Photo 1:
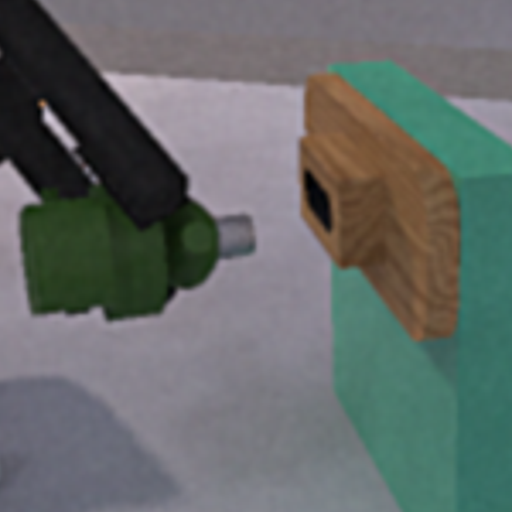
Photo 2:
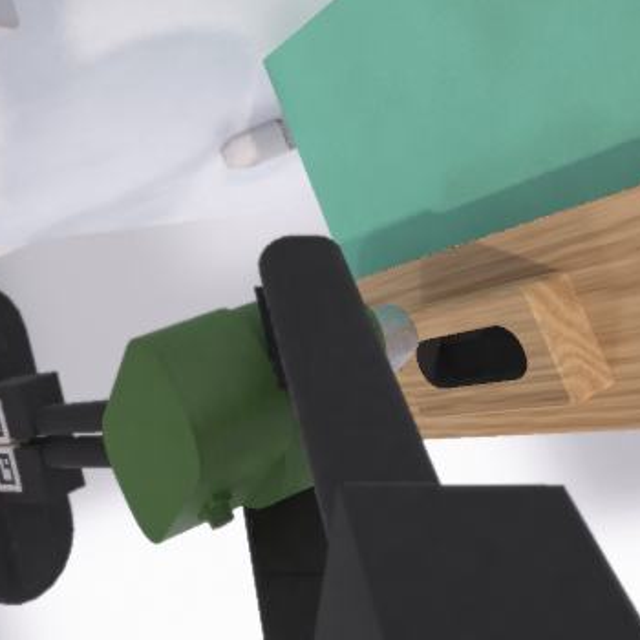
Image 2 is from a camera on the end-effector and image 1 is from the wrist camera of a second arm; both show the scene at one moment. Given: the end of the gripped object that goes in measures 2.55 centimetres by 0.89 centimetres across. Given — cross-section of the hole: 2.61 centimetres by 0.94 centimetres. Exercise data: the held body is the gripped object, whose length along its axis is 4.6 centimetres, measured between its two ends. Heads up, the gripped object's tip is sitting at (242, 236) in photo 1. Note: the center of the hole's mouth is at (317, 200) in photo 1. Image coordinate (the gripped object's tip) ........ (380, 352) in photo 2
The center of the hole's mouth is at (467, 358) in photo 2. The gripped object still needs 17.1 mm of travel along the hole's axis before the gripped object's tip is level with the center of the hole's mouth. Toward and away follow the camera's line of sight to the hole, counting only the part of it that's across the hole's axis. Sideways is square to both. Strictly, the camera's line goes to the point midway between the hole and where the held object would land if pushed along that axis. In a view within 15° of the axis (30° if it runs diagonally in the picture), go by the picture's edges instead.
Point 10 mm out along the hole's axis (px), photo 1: (273, 204)
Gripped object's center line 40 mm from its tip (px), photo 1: (55, 259)
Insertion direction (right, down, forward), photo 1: [0.96, -0.10, 0.26]
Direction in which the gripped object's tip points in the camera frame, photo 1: [0.94, -0.12, 0.32]
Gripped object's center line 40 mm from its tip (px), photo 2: (176, 434)
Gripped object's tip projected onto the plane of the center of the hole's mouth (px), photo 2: (452, 323)
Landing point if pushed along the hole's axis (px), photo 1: (318, 228)
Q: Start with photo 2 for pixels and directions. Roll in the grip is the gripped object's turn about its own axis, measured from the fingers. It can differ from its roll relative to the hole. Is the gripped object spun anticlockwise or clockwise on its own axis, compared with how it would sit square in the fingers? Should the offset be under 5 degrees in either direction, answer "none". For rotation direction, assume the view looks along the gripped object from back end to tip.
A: Clockwise
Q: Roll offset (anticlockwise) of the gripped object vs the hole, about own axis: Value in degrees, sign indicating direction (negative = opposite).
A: 22
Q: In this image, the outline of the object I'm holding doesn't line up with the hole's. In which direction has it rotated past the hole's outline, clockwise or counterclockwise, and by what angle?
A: Counterclockwise, 22°.
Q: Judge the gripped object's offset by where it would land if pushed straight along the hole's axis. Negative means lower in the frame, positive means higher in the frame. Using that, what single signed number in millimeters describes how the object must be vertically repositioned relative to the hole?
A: -6.5 mm
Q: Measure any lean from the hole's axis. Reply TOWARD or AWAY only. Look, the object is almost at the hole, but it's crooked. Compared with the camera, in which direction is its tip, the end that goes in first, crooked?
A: TOWARD
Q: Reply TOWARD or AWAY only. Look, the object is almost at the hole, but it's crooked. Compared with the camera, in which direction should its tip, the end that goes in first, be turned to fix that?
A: AWAY
